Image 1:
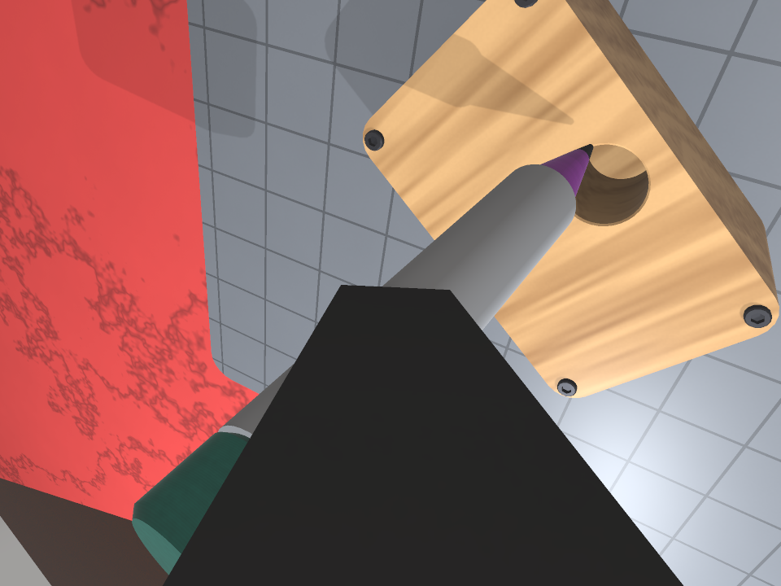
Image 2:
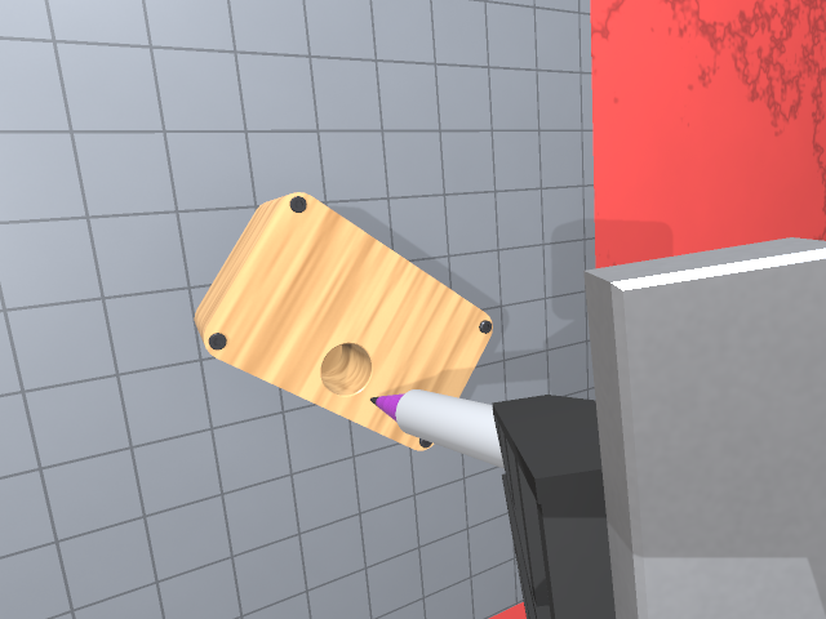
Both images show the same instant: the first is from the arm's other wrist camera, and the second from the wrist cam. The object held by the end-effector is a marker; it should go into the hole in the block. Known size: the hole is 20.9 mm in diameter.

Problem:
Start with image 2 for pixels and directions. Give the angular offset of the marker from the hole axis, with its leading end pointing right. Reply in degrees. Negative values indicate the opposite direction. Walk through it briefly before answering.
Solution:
Leading end at [371, 399]
50 mm back along its center line: [448, 421]
If it were straight, that would be at [433, 445]
The difference has a component of 16.7 px right
At about 2.94 px/mm, that's 16.7 / 2.94 = 5.7 mm
Its rear end leans asin(5.7 / 50) = 7° that way, so its leading end points left
Answer: -7

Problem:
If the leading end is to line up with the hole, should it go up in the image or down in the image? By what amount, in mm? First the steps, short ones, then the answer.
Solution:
Leading end at [371, 399], hole at [347, 369]
Gap along the axis ≈ 8.6 mm
Pushed straight in, it lands at [363, 393]
Its miss has a component of 25.6 px down in the image
Scale that way ≈ 2.44 px/mm
Offset = 25.6 / 2.44 = 10.5 mm
Answer: up, 10.5 mm

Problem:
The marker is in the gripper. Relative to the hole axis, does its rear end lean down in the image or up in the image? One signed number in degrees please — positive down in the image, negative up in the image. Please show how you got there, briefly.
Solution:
Leading end at [371, 399]
50 mm back along its center line: [448, 421]
If it were straight, that would be at [433, 445]
The difference has a component of 20.2 px up in the image
At about 3.16 px/mm, that's 20.2 / 3.16 = 6.4 mm
Its rear end leans asin(6.4 / 50) = 7° that way, so its leading end points down in the image
Answer: -7
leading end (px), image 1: [590, 147]
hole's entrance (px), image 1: [603, 186]
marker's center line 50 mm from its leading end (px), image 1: [495, 245]
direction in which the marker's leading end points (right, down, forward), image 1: [0.57, -0.51, 0.65]
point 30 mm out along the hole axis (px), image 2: [376, 389]
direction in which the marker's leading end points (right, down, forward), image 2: [-0.54, 0.01, 0.84]
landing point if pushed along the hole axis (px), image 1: [596, 137]
